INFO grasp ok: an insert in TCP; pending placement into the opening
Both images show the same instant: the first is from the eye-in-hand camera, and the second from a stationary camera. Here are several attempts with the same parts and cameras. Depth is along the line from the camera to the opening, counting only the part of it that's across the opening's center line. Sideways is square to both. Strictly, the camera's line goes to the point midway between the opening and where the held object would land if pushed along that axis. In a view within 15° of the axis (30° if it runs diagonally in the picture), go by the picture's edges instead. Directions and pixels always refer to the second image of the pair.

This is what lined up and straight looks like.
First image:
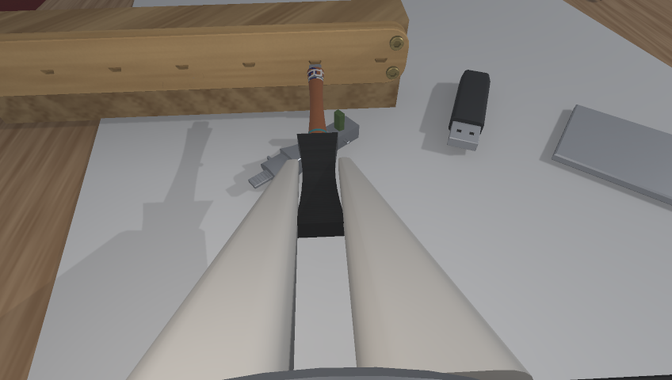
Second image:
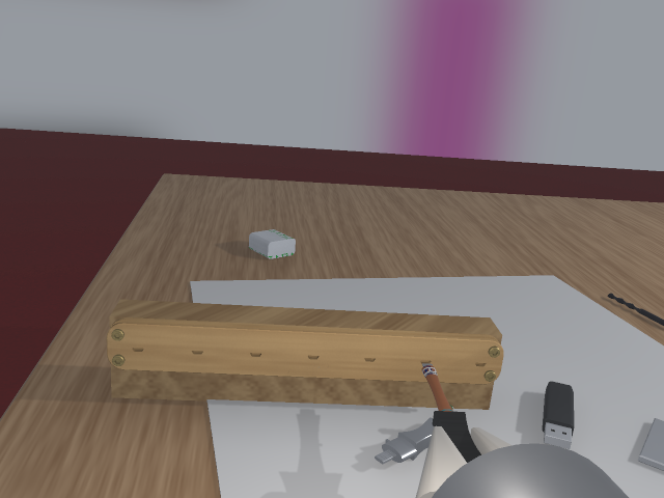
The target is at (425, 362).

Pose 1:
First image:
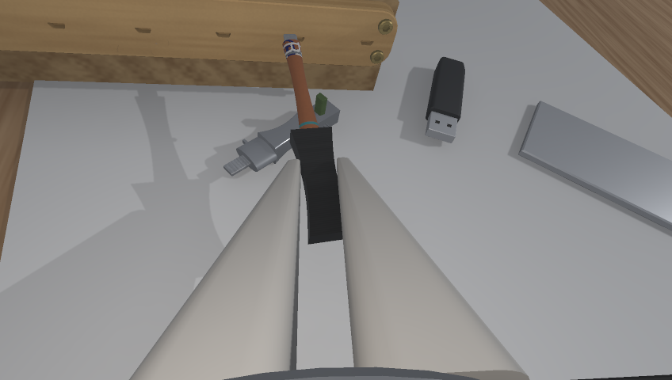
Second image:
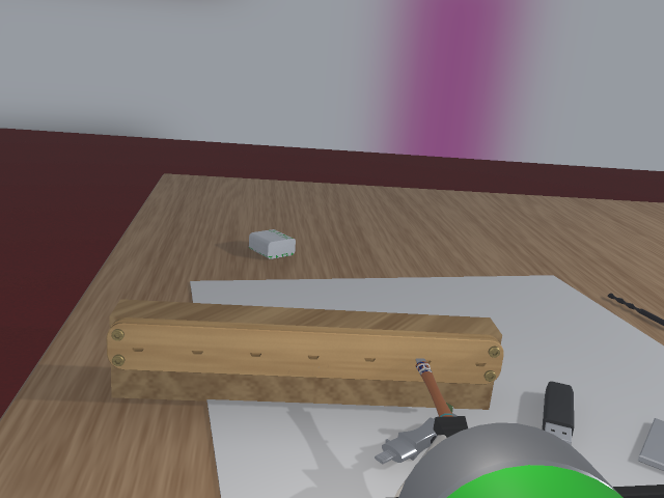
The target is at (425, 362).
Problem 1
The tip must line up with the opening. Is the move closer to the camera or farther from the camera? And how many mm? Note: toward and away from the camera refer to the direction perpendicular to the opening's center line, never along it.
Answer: Farther, 2.8 mm
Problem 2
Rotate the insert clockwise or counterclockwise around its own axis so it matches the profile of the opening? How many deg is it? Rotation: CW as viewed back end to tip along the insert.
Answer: Clockwise, 1 degree
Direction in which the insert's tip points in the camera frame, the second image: [-0.16, -0.43, 0.89]

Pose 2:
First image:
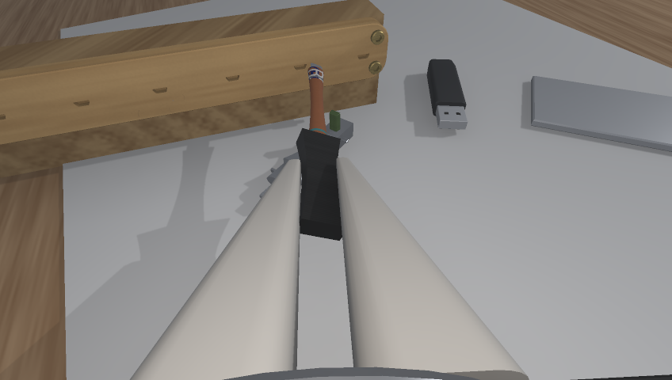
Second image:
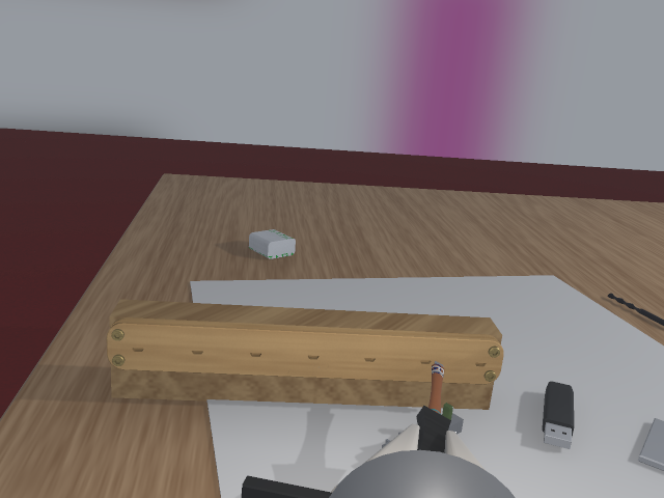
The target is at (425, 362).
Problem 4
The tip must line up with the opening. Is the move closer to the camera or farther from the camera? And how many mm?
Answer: Closer, 3.1 mm
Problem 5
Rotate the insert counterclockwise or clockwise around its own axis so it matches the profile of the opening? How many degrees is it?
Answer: Counterclockwise, 23 degrees
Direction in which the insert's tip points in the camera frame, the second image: [0.19, -0.34, 0.92]

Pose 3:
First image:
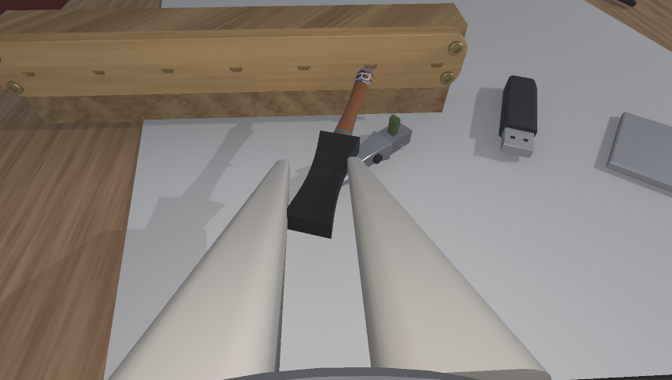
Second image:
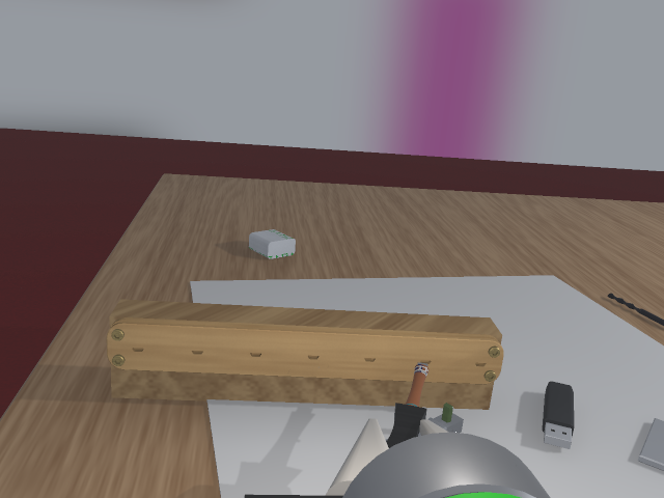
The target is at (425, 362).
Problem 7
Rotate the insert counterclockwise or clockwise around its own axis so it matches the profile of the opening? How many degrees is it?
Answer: Clockwise, 1 degree
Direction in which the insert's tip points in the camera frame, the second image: [0.24, -0.27, 0.93]

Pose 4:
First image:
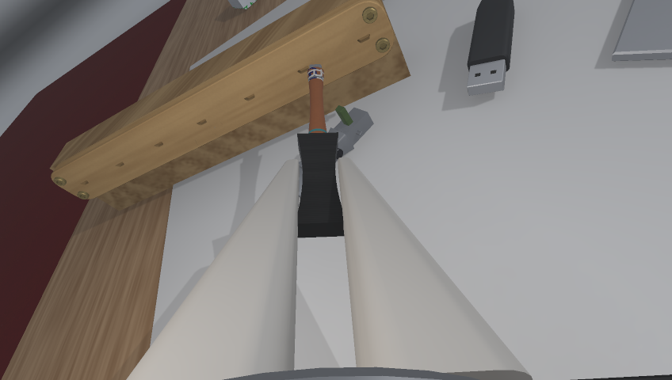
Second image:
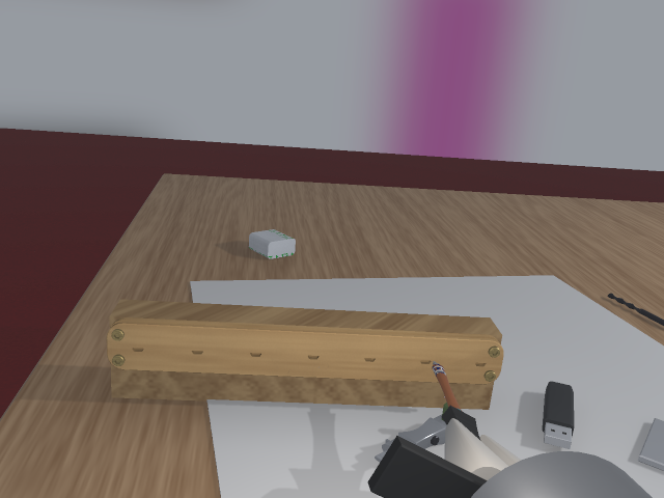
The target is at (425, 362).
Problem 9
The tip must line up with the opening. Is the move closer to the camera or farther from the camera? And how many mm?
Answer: Closer, 2.9 mm
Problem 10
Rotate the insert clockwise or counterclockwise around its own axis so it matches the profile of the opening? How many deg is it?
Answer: Counterclockwise, 27 degrees
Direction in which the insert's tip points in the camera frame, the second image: [-0.06, -0.32, 0.94]

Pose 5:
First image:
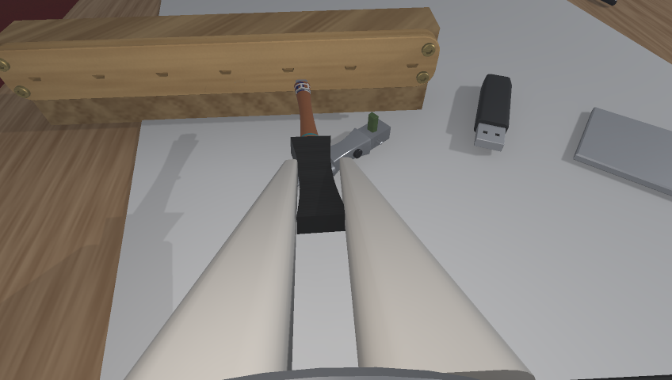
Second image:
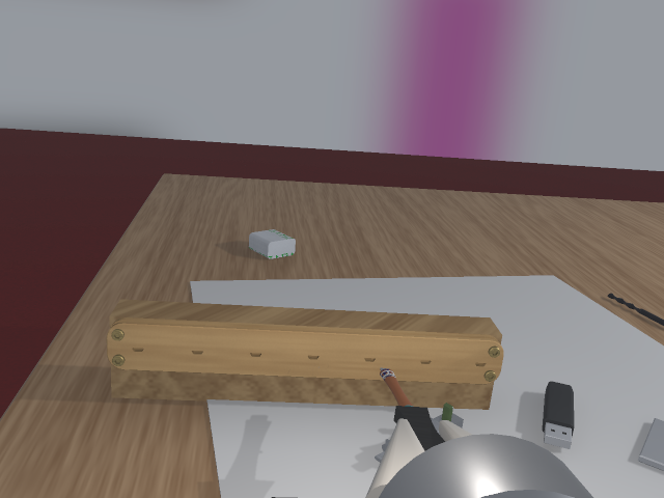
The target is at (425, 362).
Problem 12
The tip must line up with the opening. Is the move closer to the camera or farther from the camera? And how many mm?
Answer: Farther, 8.7 mm
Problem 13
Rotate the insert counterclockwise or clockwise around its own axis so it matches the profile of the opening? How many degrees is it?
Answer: Counterclockwise, 4 degrees
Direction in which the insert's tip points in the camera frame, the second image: [-0.16, -0.21, 0.96]
